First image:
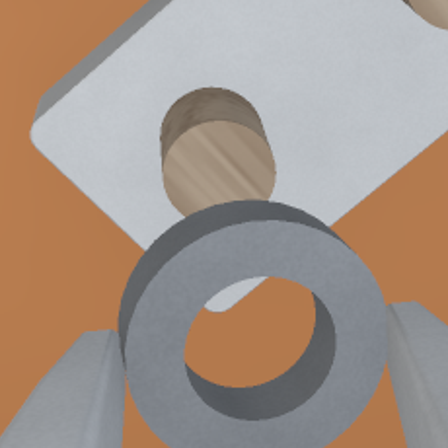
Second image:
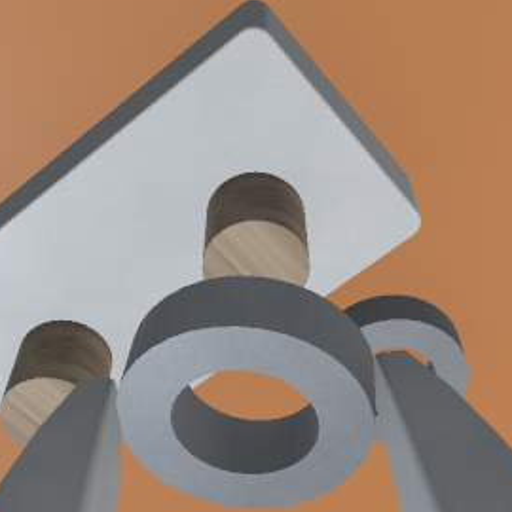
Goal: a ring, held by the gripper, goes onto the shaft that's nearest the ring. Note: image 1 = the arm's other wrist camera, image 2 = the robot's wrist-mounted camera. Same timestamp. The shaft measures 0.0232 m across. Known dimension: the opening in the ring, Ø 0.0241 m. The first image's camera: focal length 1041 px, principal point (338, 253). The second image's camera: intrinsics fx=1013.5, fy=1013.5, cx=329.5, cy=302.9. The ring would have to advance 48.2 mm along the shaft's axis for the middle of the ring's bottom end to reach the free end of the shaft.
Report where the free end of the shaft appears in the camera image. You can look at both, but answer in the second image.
(256, 268)
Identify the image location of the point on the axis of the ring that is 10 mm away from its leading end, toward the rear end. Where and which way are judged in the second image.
(246, 412)
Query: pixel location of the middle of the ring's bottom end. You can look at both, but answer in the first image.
(245, 321)
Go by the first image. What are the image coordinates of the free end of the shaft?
(219, 175)
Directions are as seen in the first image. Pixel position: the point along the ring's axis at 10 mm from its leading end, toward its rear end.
(258, 343)
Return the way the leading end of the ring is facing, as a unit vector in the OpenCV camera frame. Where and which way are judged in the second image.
[0.05, -0.63, 0.77]
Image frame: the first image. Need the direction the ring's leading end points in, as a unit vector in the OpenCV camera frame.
[-0.28, -0.30, 0.91]
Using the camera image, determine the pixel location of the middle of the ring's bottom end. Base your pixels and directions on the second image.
(253, 371)
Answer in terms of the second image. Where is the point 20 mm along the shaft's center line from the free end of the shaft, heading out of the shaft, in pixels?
(256, 318)
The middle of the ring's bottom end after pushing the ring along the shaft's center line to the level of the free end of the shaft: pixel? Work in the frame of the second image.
(253, 236)
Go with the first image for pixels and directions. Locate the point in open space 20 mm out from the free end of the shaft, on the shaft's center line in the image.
(227, 213)
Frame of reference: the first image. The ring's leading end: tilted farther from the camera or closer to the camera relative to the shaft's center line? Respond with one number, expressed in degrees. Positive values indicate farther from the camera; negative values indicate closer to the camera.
6.3
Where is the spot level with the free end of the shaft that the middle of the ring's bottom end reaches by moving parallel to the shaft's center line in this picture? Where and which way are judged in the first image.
(224, 209)
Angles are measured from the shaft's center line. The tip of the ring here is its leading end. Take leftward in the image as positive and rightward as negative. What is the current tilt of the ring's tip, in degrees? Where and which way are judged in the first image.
7.3°
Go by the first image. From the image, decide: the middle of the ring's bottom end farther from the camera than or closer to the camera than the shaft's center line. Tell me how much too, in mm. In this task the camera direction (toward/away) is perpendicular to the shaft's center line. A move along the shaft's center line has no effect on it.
Farther, 7.7 mm
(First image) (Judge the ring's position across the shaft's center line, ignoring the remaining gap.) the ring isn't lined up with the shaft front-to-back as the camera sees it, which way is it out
back, away from the camera
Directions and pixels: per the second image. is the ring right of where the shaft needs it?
no
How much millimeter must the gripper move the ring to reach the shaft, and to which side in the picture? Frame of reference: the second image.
0.7 mm to the right
